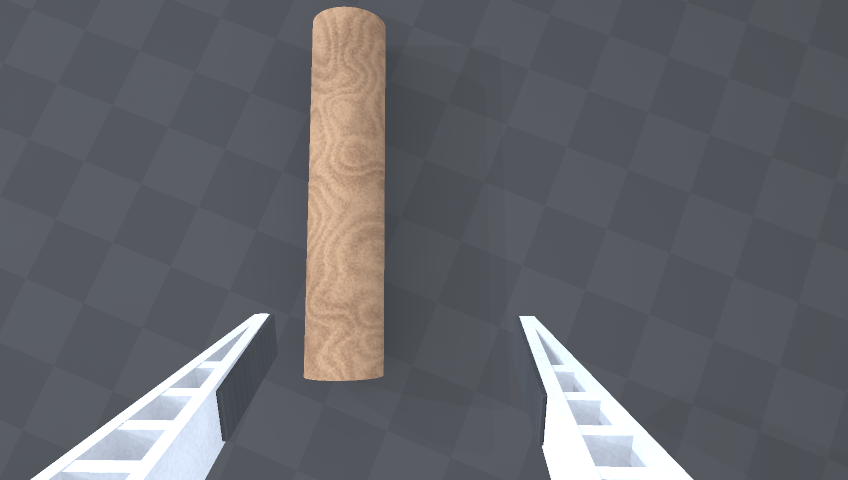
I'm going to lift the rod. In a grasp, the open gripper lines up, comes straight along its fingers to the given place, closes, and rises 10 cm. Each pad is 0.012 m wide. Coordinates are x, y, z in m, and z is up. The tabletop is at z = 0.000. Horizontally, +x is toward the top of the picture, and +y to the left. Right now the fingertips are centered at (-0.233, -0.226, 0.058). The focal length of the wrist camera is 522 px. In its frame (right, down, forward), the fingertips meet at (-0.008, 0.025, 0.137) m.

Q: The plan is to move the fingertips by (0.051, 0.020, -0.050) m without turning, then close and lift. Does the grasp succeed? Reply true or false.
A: true

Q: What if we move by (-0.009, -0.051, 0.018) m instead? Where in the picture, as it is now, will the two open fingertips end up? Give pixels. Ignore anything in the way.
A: (478, 377) and (757, 380)

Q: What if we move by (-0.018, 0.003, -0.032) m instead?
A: (295, 386) and (490, 388)

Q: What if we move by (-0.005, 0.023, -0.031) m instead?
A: (234, 344) and (427, 346)

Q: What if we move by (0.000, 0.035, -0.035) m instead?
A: (201, 329) and (388, 331)

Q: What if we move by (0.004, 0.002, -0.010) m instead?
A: (279, 317) and (498, 318)

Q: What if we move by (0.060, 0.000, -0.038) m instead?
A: (315, 157) and (492, 157)
